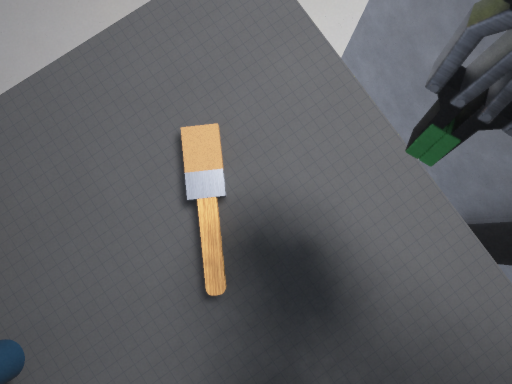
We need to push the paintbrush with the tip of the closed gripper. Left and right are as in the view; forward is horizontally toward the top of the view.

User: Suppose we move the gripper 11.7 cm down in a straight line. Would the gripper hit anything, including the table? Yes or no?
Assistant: No
